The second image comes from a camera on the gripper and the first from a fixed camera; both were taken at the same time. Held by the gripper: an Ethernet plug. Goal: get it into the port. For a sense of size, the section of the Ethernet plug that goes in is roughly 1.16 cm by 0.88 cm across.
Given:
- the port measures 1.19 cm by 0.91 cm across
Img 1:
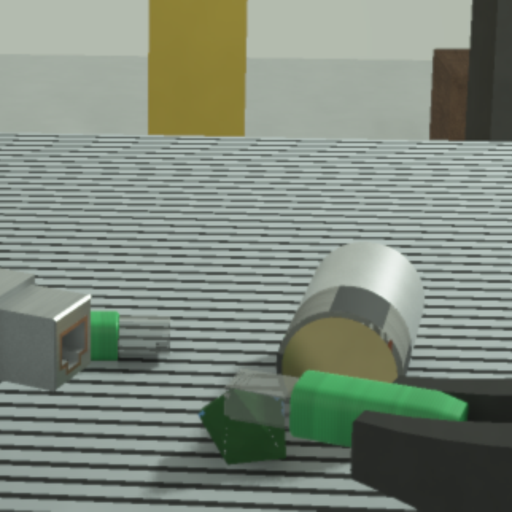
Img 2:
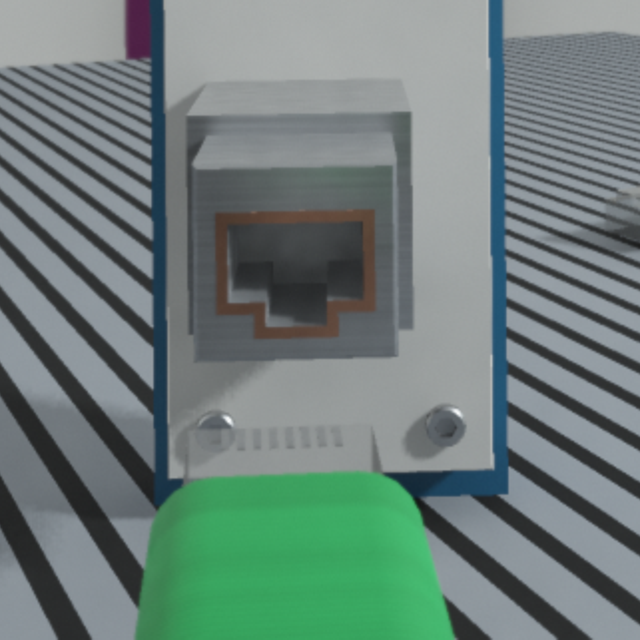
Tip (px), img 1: (232, 391)
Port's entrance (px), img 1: (73, 342)
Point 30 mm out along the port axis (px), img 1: (193, 365)
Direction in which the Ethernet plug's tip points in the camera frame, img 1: [-0.91, -0.09, 0.41]
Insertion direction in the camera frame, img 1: [-0.88, -0.10, 0.46]
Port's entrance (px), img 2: (295, 262)
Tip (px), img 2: (280, 477)
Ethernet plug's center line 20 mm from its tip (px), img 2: (289, 623)
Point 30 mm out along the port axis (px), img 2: (283, 365)
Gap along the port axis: 39.3 mm
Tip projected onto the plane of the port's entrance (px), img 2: (297, 310)
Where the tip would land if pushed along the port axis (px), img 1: (73, 360)

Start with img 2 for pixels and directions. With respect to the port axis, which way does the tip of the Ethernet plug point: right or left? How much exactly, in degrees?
Left, 3°

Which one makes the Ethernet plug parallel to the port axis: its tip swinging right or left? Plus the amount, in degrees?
Right, 3°

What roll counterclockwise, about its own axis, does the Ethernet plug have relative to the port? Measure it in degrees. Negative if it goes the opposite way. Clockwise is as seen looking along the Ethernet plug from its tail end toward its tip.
-1

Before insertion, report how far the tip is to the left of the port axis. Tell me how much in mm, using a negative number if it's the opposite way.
-0.1

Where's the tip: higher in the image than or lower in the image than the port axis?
Lower

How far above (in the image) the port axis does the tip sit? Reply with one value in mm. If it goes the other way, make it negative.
-4.3

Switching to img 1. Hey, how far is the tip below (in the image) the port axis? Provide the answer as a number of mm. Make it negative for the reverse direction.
3.9

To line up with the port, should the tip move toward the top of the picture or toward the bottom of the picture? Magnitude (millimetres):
Up, 3.9 mm
